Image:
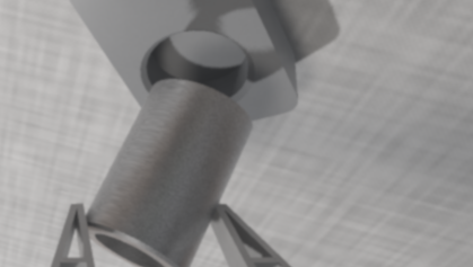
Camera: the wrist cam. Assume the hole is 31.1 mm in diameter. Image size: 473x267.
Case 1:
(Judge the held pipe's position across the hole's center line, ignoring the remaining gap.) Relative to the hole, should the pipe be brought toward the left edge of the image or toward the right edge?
It should be brought toward the left edge.

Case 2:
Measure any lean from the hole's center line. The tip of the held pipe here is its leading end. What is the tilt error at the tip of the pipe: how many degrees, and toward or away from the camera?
19° toward the camera

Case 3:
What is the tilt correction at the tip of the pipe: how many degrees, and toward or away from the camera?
19° away from the camera

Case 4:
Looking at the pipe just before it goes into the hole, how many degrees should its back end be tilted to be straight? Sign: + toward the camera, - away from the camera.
+19°

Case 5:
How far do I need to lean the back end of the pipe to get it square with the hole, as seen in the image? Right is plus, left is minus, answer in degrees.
19°

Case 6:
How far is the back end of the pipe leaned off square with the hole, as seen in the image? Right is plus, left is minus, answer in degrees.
-19°

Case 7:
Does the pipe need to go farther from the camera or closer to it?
Farther from the camera, by 2 mm.
